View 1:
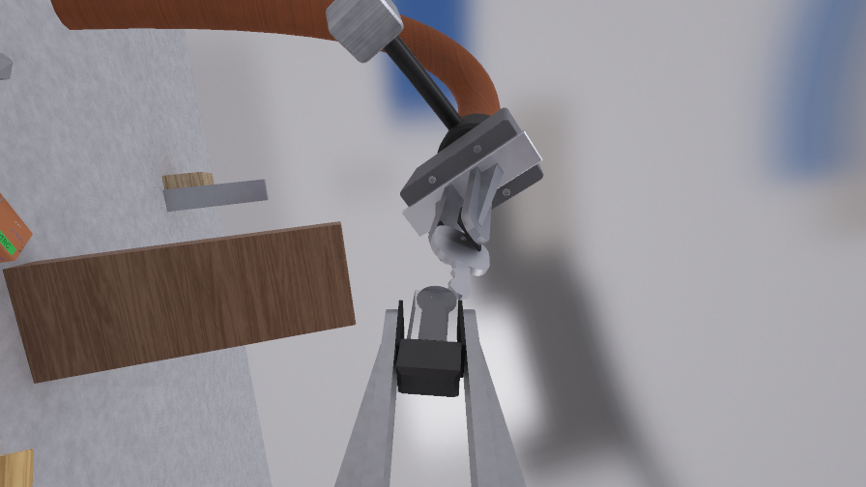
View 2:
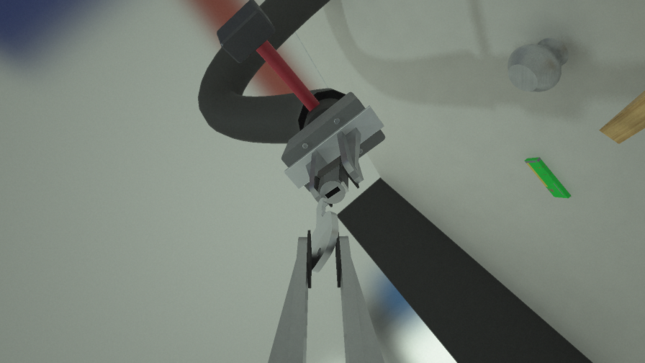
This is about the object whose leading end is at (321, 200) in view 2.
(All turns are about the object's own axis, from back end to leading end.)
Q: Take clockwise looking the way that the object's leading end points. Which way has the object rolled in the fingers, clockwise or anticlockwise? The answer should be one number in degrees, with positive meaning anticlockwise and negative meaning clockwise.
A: -27
